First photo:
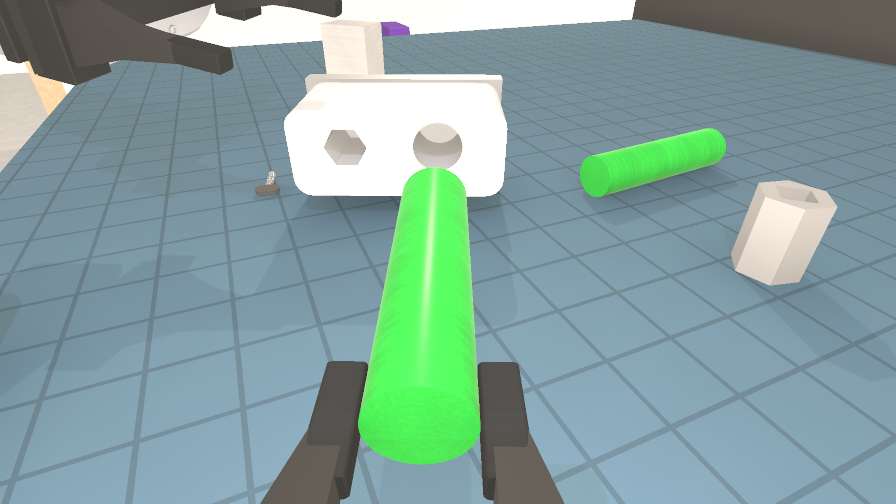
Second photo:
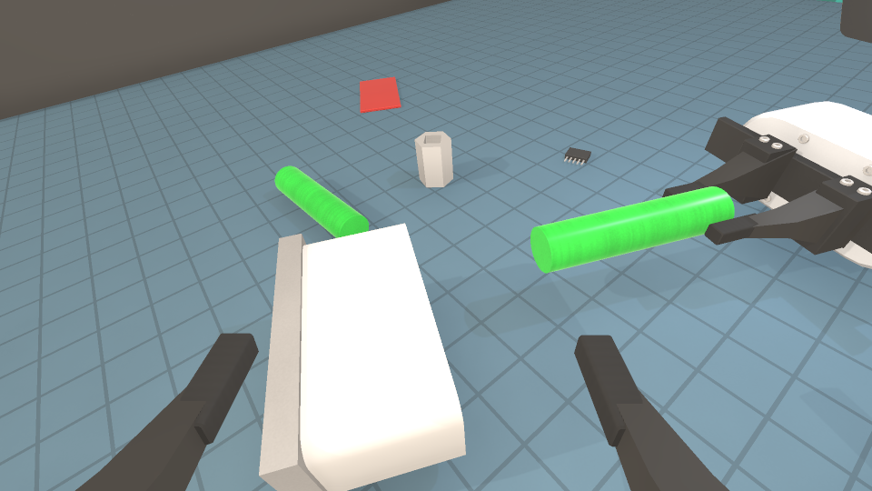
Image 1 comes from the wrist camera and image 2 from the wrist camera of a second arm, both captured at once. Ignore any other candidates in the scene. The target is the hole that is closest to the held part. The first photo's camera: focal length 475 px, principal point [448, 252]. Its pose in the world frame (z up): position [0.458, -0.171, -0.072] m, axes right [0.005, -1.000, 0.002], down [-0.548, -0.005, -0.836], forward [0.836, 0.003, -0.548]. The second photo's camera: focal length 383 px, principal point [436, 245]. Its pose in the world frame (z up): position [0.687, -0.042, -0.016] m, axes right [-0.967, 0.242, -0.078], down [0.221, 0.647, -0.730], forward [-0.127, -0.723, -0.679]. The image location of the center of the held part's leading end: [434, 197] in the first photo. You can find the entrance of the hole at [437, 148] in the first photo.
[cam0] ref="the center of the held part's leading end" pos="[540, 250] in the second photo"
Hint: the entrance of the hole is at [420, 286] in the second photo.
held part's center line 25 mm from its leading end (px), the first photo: [432, 232]
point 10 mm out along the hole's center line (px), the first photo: [437, 156]
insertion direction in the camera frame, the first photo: [0.01, -0.55, 0.84]
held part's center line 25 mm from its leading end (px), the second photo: [586, 238]
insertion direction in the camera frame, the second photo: [-0.97, 0.22, -0.13]
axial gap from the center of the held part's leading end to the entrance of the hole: 62 mm
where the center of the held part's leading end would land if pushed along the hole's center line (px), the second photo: [419, 278]
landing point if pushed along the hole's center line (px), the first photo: [438, 138]

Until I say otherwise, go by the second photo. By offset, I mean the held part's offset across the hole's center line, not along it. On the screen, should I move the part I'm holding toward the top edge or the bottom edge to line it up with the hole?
bottom

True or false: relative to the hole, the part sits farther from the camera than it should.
False

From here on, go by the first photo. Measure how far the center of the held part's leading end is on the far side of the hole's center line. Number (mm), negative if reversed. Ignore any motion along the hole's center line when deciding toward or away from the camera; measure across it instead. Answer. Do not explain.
-5

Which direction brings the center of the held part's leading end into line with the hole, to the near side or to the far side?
far side

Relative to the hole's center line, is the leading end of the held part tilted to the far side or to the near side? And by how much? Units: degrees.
0 deg
